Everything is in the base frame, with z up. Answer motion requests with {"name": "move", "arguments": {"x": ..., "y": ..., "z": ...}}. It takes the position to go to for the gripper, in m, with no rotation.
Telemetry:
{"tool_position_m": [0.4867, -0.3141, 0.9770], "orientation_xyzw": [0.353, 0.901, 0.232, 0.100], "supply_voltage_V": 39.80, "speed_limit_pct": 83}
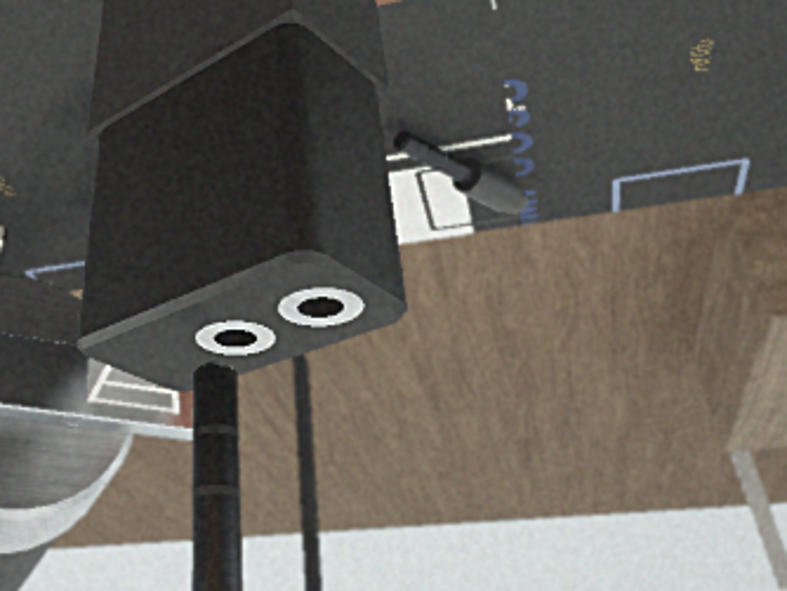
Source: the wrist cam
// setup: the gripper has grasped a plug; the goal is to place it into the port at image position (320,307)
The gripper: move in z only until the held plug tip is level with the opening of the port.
{"name": "move", "arguments": {"x": 0.4867, "y": -0.3141, "z": 0.9700}}
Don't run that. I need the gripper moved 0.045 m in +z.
{"name": "move", "arguments": {"x": 0.4867, "y": -0.3141, "z": 1.0220}}
